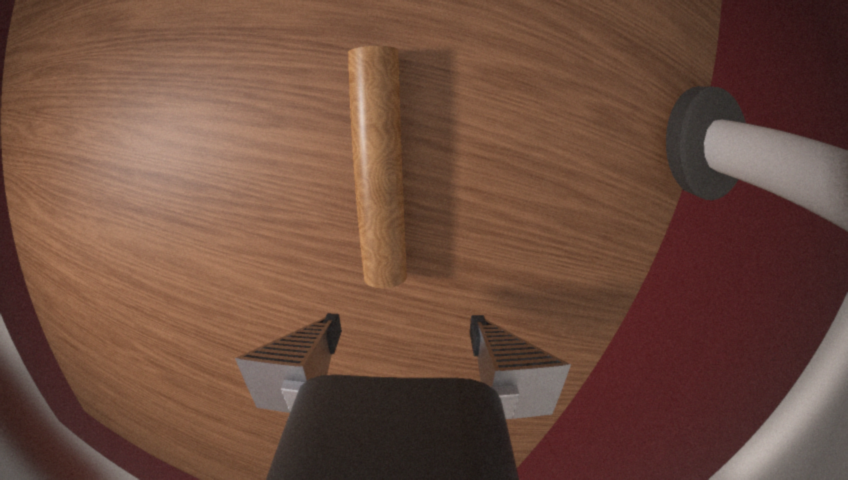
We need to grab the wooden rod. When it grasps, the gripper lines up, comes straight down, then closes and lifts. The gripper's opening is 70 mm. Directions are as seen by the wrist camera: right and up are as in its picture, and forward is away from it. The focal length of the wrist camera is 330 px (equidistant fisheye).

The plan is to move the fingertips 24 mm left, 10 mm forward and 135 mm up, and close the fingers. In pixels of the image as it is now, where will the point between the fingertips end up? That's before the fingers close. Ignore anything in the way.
(366, 90)

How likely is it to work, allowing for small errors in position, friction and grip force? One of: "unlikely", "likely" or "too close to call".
likely

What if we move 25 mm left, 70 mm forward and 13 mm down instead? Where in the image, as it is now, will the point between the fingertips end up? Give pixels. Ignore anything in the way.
(377, 317)

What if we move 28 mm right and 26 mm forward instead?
(453, 313)

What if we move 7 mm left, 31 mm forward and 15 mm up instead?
(396, 287)

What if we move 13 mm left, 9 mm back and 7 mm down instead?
(377, 341)
